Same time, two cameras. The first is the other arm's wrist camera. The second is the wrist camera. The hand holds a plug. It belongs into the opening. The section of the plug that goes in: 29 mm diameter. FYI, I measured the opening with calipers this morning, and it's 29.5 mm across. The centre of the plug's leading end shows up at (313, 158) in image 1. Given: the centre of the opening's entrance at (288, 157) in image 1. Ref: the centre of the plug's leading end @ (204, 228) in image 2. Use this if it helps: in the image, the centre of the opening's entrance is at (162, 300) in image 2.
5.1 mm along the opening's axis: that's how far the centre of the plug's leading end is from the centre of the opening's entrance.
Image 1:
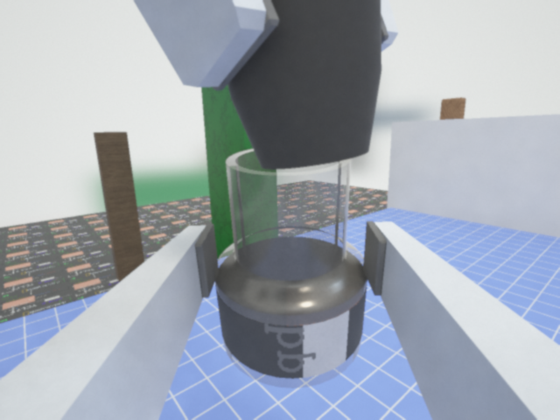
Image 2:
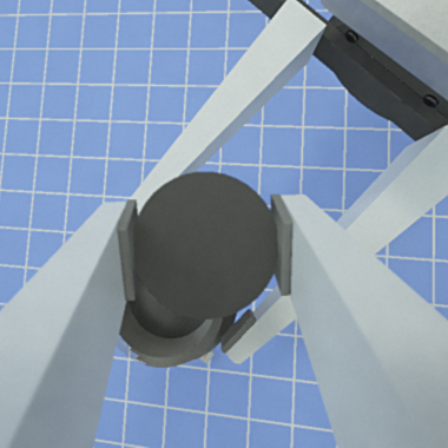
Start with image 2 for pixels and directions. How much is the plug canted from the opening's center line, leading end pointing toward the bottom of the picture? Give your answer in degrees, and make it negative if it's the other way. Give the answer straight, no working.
-11

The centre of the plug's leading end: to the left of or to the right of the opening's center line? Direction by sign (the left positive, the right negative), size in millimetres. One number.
-11.9

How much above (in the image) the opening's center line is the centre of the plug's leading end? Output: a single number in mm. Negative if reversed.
19.3
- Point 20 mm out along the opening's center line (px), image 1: (286, 80)
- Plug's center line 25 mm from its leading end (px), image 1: (296, 25)
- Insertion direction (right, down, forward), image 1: [0.03, 0.92, 0.39]
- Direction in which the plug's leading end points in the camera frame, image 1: [0.16, 0.95, 0.26]
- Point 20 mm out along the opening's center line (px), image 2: (153, 308)
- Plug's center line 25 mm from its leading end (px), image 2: (205, 242)
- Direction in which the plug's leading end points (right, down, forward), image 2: [0.04, 0.03, 1.00]
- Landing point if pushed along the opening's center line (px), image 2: (204, 230)
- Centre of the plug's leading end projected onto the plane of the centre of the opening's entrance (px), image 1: (313, 181)

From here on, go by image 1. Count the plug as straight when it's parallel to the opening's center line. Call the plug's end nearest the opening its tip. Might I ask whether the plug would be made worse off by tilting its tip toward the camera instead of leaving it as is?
Yes

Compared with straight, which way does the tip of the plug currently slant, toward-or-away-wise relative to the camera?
Toward the camera
